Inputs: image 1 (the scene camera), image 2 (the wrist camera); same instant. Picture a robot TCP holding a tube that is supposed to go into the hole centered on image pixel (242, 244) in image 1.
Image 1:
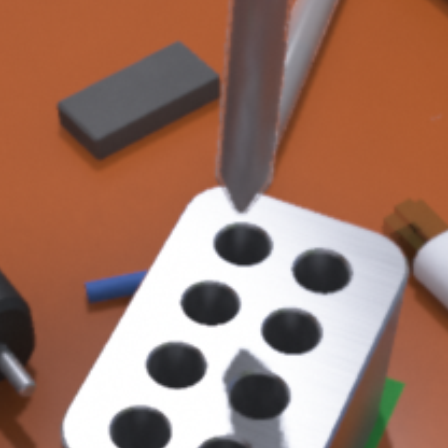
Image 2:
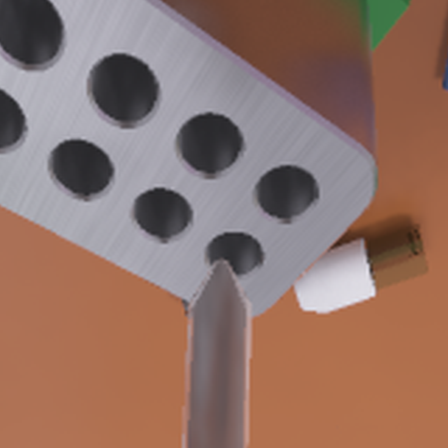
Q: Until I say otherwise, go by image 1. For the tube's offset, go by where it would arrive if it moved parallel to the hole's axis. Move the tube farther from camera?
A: Yes
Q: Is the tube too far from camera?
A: No
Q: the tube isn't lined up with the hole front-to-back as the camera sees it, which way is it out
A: forward, toward the camera
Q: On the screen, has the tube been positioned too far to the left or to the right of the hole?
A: It has been positioned too far to the left.
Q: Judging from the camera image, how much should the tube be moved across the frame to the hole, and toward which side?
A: 1.1 mm toward the right
